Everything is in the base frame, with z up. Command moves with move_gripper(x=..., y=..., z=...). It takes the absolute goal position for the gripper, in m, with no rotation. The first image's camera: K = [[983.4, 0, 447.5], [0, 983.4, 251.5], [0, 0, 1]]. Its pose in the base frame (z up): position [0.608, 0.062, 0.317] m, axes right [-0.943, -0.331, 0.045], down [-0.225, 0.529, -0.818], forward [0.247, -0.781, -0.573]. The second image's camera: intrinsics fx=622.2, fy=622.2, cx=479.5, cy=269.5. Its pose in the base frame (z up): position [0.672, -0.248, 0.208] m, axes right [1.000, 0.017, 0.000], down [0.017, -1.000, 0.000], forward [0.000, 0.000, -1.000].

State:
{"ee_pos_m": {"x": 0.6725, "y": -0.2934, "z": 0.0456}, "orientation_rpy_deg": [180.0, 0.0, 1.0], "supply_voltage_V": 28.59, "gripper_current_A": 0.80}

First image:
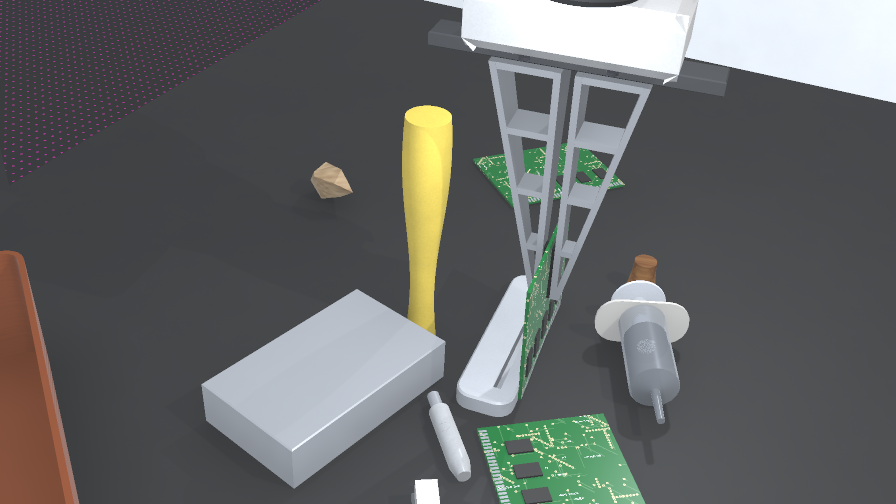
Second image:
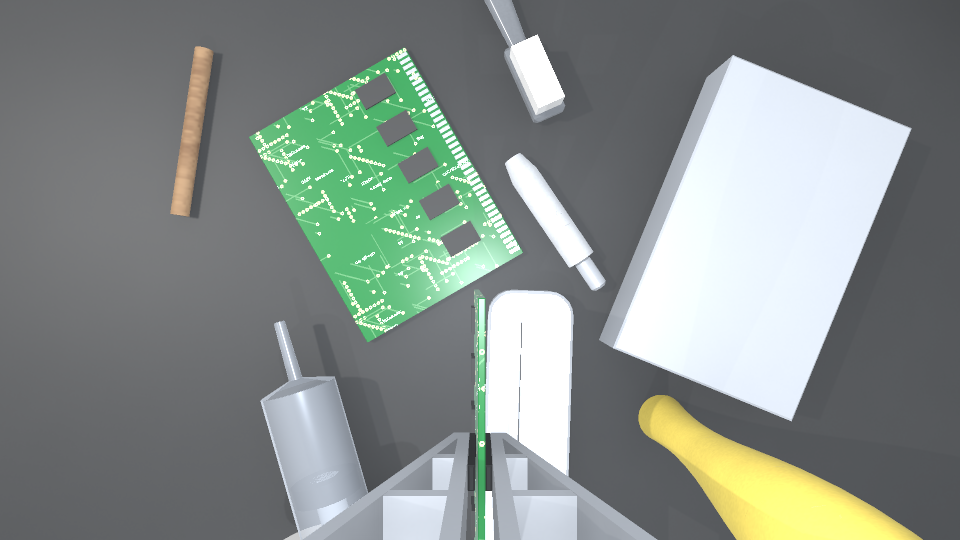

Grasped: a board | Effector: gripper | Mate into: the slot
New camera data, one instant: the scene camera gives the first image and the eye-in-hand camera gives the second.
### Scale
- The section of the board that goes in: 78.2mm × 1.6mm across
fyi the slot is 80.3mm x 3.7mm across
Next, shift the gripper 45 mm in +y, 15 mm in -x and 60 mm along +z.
move_gripper(x=0.6575, y=-0.2484, z=0.1056)
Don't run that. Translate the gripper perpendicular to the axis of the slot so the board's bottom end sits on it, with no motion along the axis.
move_gripper(x=0.6843, y=-0.3047, z=0.0456)
